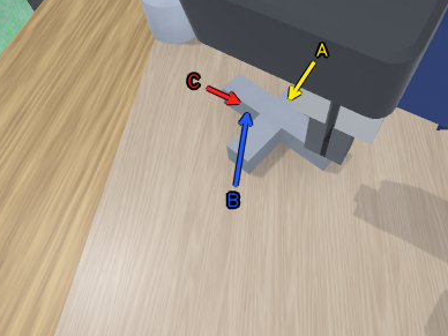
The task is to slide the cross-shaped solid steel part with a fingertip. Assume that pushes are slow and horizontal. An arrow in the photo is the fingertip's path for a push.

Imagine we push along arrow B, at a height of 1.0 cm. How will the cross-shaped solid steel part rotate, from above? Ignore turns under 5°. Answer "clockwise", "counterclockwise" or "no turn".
clockwise
